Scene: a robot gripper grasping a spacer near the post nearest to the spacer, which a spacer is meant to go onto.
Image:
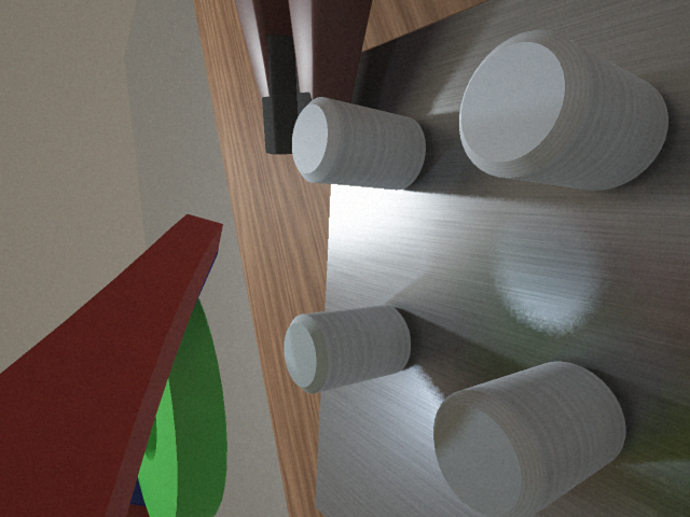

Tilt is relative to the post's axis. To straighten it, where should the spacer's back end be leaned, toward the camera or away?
It should be leaned toward the camera.
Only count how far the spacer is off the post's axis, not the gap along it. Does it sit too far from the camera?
No.
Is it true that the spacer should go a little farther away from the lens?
Yes
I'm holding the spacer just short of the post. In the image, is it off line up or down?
down
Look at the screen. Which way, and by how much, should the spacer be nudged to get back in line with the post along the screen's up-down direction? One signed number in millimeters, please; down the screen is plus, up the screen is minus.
-2.1 mm
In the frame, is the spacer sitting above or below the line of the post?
Below
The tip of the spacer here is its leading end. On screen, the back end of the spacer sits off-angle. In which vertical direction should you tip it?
Up
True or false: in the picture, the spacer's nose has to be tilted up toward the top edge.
False
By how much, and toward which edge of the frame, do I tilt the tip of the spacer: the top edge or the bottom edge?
2° toward the bottom edge
